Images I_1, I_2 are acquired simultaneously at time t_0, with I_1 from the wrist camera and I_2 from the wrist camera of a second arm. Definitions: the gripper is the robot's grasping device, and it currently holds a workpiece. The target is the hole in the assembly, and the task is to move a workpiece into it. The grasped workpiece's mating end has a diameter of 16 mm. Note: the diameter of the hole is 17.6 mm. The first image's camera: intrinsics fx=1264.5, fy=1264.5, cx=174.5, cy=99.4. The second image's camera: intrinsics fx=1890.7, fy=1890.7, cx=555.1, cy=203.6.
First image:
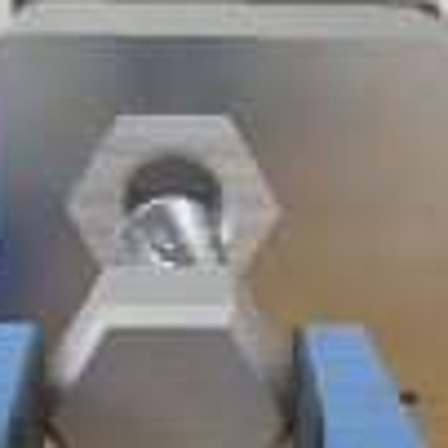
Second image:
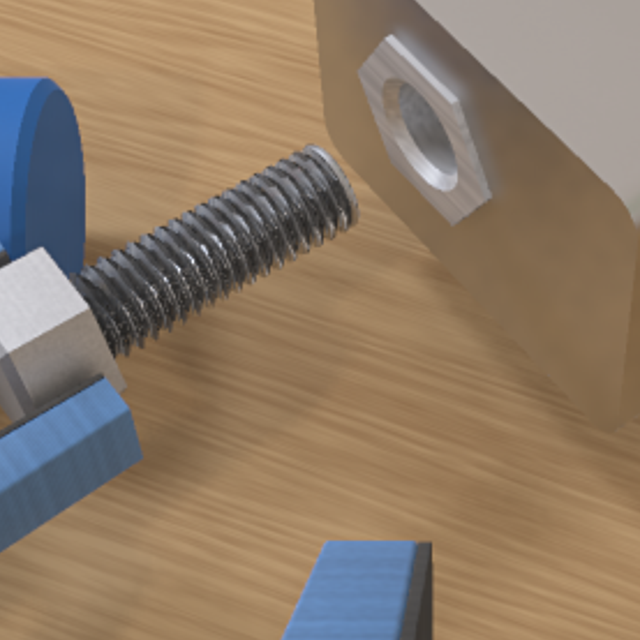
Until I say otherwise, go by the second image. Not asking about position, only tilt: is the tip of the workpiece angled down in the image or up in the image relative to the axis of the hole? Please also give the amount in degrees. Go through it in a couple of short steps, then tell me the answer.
Tip at (333, 184)
50 mm back along its center line: (64, 334)
If it were straight, that would be at (65, 335)
The difference has a component of 1.3 px up in the image
At about 6.51 px/mm, that's 1.3 / 6.51 = 0.2 mm
Its back end leans asin(0.2 / 50) = 0° that way
So: 0°
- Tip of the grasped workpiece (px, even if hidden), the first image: (172, 243)
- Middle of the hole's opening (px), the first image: (173, 208)
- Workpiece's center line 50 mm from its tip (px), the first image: (168, 375)
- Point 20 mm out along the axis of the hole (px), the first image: (173, 245)
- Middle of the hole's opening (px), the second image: (419, 134)
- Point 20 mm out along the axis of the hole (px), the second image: (320, 190)
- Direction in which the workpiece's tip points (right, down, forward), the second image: [0.78, -0.47, 0.41]
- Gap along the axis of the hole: 17.3 mm
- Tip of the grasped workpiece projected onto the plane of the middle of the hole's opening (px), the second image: (418, 136)
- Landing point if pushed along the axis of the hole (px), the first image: (172, 212)
